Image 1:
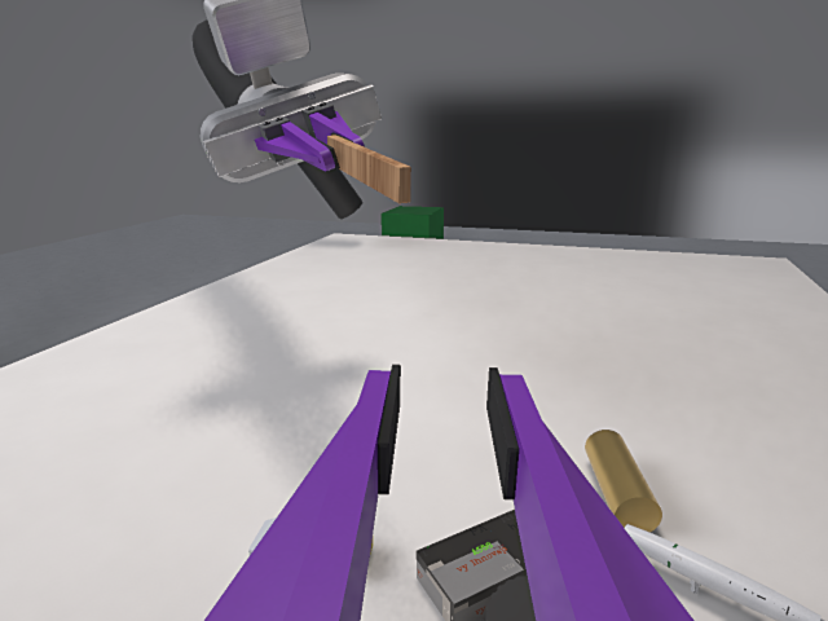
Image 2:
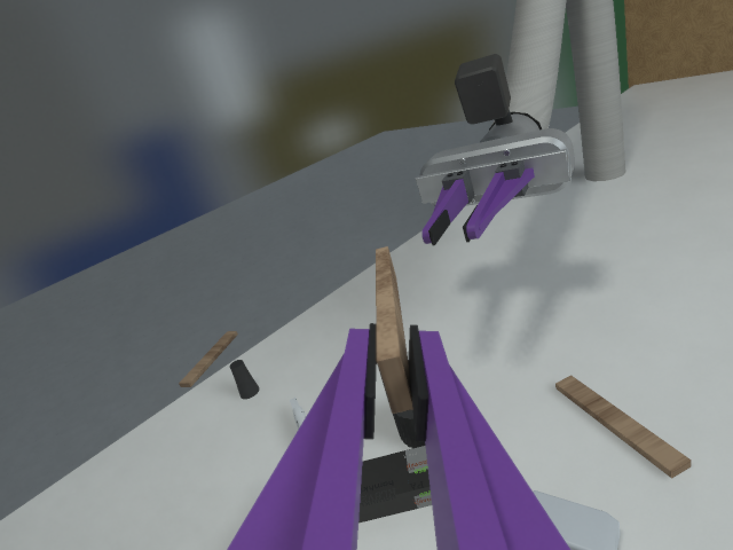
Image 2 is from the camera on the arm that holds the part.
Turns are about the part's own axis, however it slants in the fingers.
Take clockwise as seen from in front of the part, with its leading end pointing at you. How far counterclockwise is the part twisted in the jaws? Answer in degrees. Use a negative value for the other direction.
-16.2
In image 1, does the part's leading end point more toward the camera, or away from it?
Toward
